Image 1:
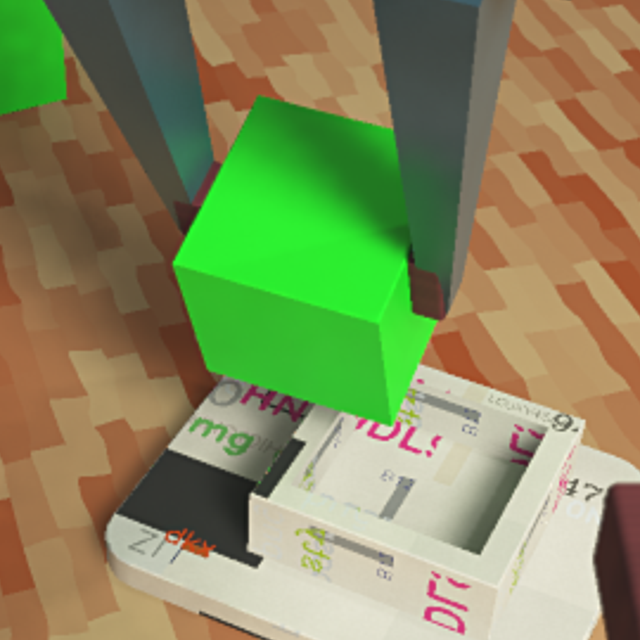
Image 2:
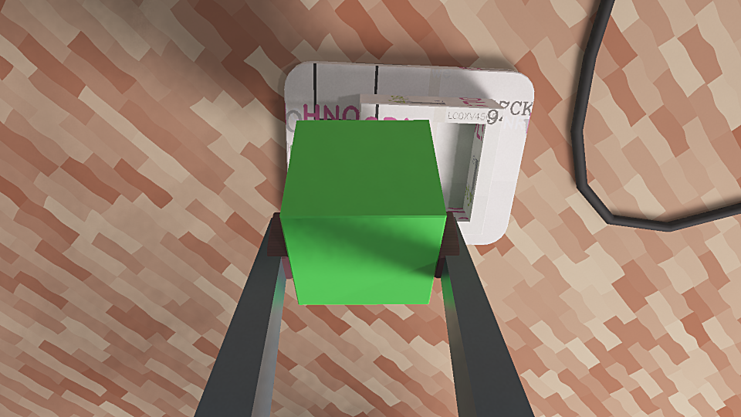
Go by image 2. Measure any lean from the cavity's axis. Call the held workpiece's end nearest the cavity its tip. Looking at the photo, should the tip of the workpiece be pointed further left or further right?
It should be pointed further left.

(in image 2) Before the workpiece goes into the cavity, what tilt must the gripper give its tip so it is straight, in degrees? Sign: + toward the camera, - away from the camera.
-20.2°

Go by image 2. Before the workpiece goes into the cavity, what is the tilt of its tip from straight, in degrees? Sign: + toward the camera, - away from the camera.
+20.2°

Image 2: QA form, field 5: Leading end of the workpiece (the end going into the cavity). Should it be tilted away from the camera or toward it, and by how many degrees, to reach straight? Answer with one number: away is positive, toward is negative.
20.2°

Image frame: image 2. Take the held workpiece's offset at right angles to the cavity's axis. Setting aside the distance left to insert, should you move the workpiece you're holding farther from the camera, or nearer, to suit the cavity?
Farther

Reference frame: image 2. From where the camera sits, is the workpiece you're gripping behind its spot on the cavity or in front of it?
In front

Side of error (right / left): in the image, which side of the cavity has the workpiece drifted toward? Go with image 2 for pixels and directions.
Left

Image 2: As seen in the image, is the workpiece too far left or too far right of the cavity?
Too far left

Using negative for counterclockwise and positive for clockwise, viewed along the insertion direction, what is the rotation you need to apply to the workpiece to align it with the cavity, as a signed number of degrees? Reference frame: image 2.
+2.7°
